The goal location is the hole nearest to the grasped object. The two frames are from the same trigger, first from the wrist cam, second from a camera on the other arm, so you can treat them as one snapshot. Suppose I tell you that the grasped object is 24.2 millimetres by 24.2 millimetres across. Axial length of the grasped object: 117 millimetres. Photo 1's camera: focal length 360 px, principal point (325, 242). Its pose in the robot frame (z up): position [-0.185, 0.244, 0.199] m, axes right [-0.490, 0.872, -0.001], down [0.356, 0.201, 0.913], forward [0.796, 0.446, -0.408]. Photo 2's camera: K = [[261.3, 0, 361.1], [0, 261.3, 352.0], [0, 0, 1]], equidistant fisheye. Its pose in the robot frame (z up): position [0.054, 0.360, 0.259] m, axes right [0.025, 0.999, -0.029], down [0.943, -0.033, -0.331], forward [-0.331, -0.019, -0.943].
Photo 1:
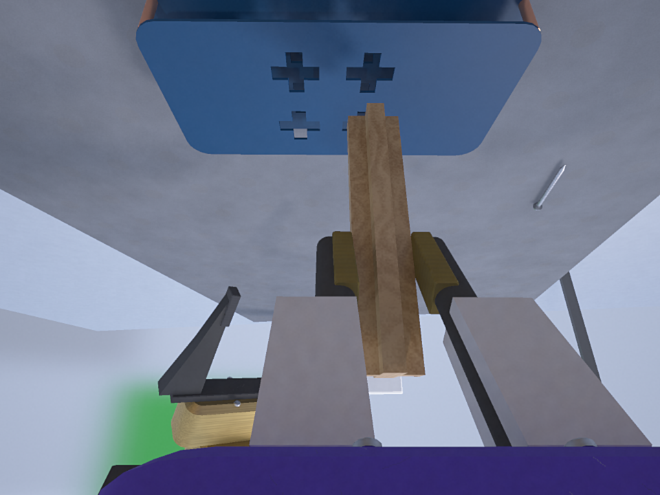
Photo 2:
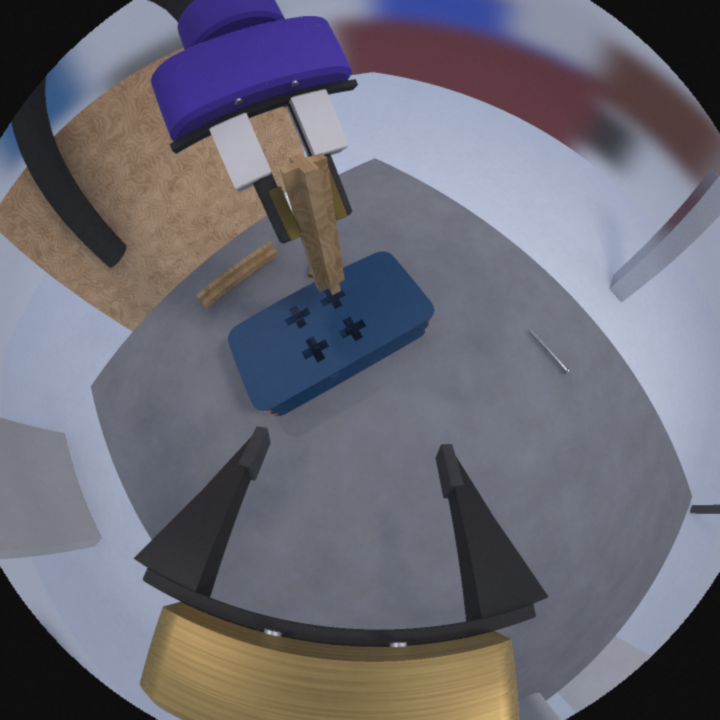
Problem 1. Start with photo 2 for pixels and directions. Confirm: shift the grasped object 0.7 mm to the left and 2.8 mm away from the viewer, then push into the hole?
Yes. It's already straight, so go ahead.
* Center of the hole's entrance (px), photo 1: (369, 74)
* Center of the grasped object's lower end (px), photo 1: (372, 121)
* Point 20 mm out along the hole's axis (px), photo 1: (371, 103)
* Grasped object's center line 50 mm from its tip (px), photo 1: (378, 211)
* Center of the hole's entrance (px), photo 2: (333, 297)
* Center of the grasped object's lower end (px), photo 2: (330, 282)
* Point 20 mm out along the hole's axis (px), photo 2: (330, 286)
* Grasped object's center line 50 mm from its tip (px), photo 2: (321, 243)
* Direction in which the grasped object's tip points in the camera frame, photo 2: [0.03, 0.33, 0.94]
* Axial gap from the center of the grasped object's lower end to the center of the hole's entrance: 29.3 mm
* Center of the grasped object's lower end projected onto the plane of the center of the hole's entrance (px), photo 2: (334, 300)
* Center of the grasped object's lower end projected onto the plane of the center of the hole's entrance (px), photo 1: (369, 78)
